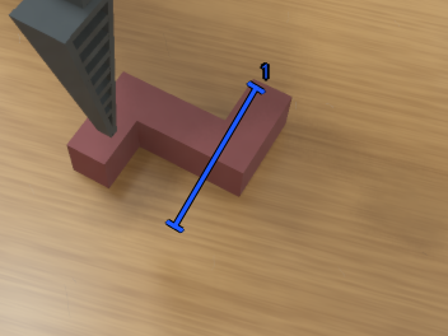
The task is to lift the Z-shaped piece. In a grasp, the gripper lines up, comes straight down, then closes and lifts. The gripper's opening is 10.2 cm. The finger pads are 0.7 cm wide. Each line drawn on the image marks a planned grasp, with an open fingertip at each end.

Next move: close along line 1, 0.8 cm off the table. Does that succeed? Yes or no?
Yes
